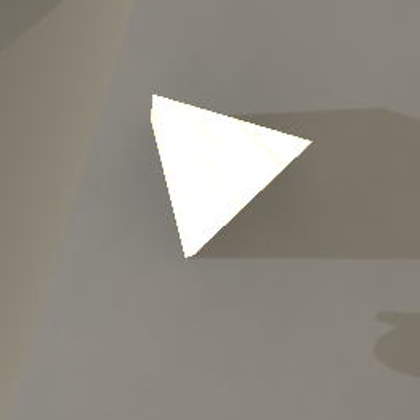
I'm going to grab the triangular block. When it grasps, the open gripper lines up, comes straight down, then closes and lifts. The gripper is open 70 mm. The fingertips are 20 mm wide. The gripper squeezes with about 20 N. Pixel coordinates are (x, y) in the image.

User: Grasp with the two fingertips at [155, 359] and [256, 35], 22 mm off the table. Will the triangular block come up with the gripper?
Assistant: Yes.
